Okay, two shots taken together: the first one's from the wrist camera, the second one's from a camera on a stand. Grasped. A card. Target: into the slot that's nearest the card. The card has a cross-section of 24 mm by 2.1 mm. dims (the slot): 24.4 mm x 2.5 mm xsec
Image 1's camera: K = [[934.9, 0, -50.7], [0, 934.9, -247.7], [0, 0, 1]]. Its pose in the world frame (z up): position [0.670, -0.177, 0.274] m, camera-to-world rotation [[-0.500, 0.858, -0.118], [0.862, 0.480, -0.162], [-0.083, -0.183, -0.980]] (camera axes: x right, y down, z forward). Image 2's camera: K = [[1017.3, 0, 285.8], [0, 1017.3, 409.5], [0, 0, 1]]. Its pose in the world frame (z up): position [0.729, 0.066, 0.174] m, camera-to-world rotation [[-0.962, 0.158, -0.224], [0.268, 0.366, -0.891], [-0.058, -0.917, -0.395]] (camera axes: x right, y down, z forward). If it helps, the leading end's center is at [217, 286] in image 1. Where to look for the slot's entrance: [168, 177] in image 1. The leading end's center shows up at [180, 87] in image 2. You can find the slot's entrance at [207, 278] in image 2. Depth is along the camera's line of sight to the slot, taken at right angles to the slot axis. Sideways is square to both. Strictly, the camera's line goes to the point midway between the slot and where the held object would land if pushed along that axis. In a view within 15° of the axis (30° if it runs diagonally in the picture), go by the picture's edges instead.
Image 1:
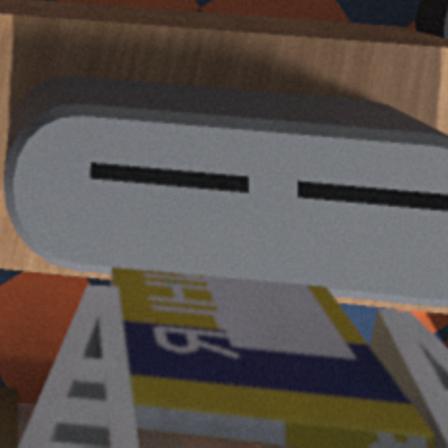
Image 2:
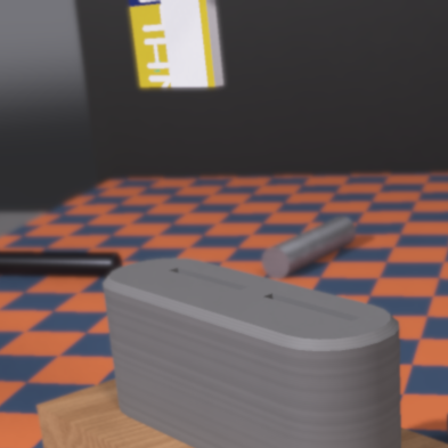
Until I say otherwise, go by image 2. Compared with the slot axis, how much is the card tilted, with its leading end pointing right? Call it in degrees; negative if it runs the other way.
1

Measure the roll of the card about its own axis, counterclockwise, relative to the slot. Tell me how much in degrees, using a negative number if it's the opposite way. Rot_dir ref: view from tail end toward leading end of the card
1

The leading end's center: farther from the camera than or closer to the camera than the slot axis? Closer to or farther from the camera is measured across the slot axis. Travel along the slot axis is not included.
Closer

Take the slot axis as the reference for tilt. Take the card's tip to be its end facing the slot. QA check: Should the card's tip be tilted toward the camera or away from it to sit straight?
The tip should be tilted 2° away from the camera.

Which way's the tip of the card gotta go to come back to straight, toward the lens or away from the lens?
Away
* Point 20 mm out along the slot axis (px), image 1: [190, 216]
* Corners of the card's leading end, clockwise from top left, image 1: [111, 266], [325, 286], [326, 306], [111, 285]
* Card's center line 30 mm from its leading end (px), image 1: [274, 420]
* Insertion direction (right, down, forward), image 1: [0.08, 0.18, 0.98]
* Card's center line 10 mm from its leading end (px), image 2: [174, 32]
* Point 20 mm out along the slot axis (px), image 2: [198, 182]
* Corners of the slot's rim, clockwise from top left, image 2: [168, 270], [177, 267], [249, 287], [239, 290]
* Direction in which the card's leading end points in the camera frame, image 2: [0.08, 0.93, 0.37]
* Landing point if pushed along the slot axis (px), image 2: [198, 280]
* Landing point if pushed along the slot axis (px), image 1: [167, 192]

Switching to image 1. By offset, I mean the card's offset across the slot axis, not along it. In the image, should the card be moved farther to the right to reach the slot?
Yes
